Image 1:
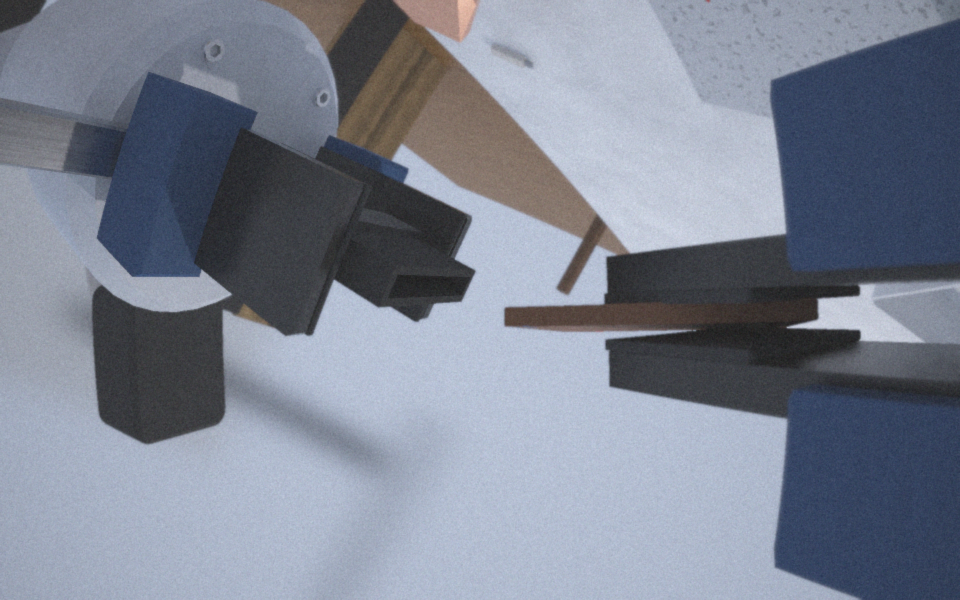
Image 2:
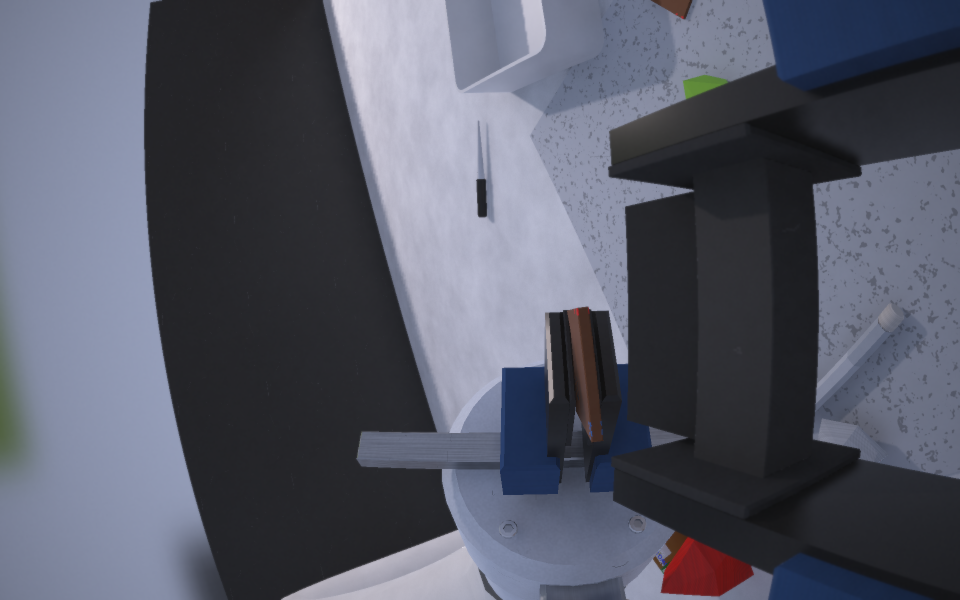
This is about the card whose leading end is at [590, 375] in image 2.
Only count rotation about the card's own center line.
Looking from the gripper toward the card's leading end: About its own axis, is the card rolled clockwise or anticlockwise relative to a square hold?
Clockwise
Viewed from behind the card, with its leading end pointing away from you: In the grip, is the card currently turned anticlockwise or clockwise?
Clockwise
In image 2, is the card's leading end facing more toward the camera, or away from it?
Toward
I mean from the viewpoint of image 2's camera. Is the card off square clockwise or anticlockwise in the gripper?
Anticlockwise
